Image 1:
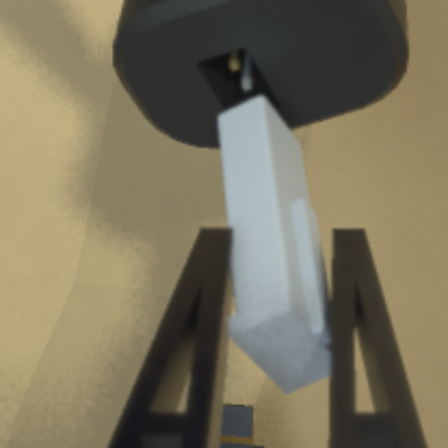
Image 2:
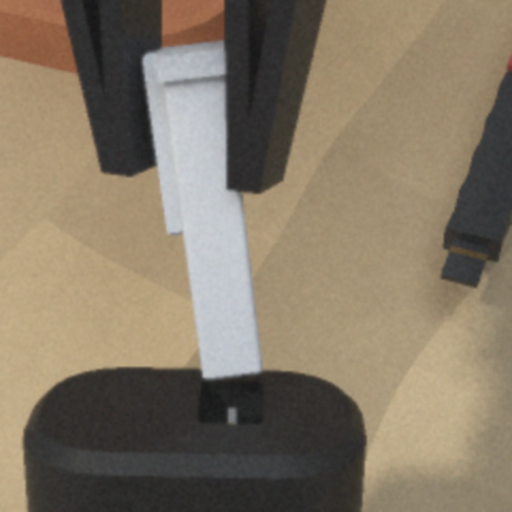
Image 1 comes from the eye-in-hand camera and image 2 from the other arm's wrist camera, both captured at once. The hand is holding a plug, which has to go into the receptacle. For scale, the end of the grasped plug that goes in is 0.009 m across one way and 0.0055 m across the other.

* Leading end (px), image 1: (259, 130)
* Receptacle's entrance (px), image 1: (239, 86)
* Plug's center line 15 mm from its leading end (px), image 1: (273, 237)
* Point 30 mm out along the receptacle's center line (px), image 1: (214, 321)
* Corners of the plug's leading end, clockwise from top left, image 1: (215, 114), (262, 92), (302, 145), (257, 166)
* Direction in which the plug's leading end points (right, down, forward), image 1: [-0.17, -0.62, 0.77]
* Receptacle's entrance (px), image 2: (231, 401)
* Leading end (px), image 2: (231, 362)
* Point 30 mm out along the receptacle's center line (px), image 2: (236, 60)
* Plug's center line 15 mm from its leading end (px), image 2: (211, 204)
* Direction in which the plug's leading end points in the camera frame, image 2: [0.11, 0.93, 0.36]
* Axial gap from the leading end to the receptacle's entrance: 2 mm
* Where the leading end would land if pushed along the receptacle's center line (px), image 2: (231, 380)
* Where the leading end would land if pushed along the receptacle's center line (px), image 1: (260, 118)

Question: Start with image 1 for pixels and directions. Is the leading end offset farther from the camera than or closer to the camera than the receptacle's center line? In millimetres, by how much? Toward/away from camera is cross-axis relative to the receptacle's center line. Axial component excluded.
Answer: 4 mm farther

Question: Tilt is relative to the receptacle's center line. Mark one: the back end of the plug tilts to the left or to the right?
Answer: right

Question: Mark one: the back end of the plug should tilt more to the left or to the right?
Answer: left

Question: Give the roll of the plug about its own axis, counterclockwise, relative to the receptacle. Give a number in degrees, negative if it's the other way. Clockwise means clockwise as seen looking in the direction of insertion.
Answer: 4

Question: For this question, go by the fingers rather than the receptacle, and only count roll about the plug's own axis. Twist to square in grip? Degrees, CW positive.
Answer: +27°

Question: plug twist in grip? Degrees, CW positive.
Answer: -27°
